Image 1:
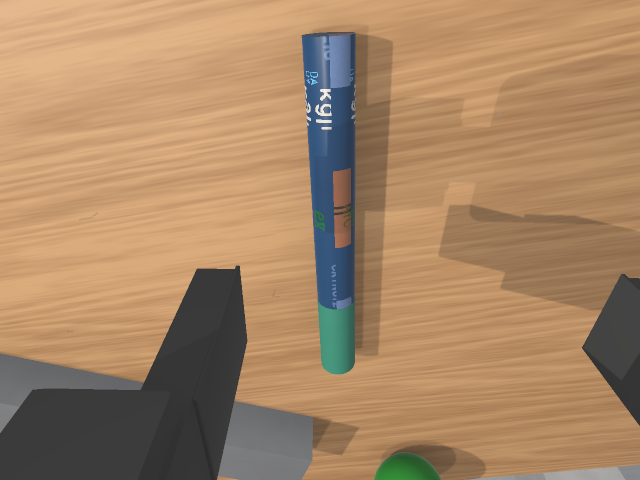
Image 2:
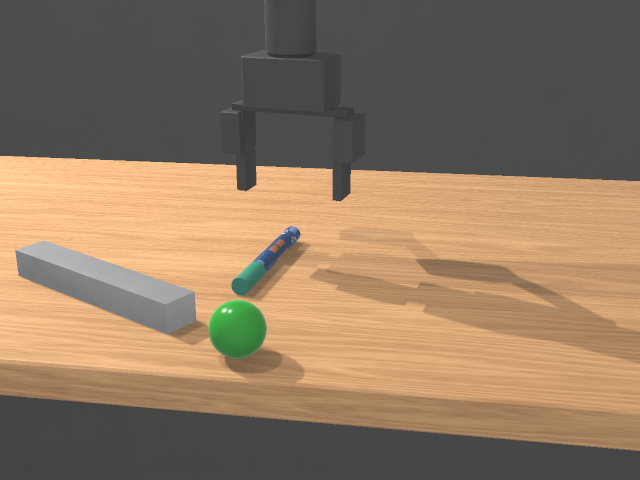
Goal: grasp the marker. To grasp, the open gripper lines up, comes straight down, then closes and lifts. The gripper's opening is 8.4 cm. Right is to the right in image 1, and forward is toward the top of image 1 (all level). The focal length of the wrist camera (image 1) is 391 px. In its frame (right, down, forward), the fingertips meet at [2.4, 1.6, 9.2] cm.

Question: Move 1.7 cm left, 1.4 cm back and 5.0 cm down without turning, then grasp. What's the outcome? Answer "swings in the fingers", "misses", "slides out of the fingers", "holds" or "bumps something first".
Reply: misses

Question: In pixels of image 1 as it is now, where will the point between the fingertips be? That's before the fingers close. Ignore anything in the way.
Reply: [341, 244]
